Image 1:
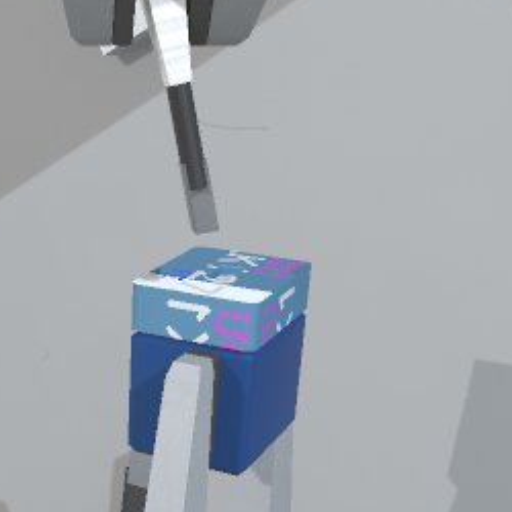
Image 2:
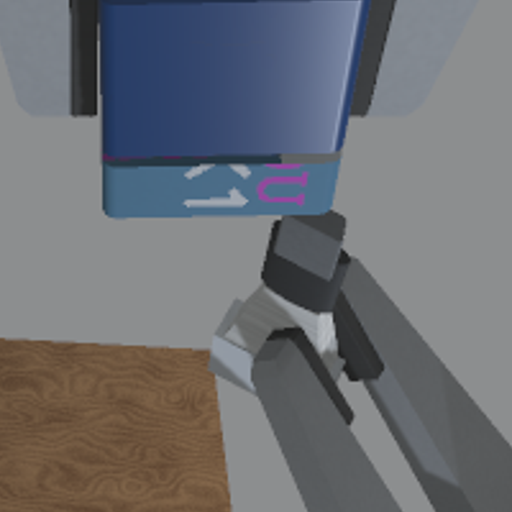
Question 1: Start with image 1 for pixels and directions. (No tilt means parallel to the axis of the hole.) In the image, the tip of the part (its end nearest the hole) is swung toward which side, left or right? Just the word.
right
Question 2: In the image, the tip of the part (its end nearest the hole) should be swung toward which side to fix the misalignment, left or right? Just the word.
left
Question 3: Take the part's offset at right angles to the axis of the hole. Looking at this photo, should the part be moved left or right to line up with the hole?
It should be moved right.
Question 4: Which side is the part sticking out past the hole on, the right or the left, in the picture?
left
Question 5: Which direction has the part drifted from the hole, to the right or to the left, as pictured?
It has drifted to the left.
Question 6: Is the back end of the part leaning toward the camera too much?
No
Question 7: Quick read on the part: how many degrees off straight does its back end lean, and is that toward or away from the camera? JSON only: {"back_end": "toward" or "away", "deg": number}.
{"back_end": "away", "deg": 6}
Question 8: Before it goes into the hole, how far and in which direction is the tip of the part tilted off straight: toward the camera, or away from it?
6° toward the camera
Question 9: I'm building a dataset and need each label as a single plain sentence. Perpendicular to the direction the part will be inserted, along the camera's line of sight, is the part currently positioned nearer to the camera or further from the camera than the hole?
It is positioned nearer to the camera.
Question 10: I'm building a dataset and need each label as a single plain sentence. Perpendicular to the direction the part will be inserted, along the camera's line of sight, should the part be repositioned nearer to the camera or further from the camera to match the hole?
It should be repositioned further from the camera.
